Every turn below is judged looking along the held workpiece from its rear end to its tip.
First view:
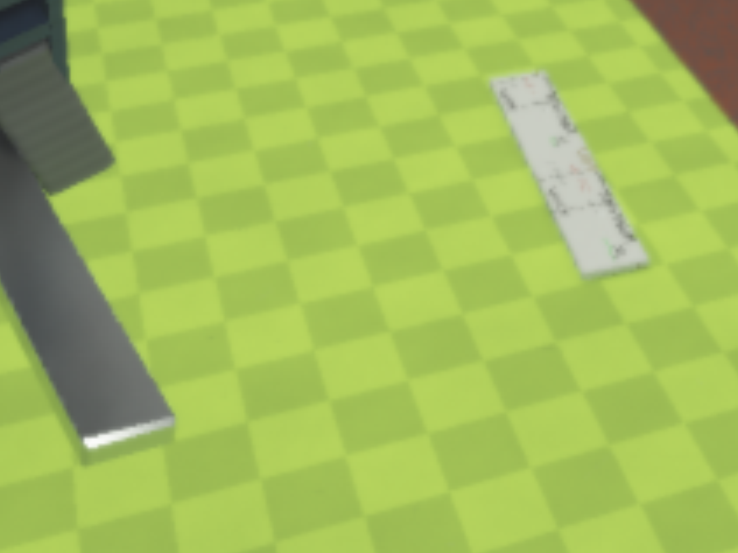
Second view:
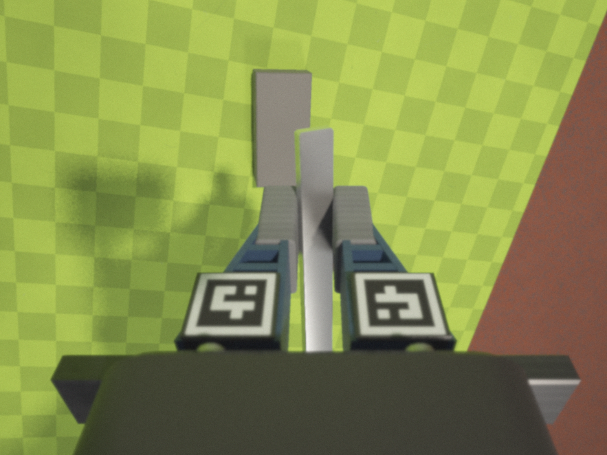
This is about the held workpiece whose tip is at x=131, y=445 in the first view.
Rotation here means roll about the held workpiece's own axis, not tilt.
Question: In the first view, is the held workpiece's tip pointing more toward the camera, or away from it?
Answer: toward
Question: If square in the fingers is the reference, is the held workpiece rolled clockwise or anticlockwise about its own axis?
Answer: anticlockwise
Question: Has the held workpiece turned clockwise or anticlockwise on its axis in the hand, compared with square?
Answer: anticlockwise
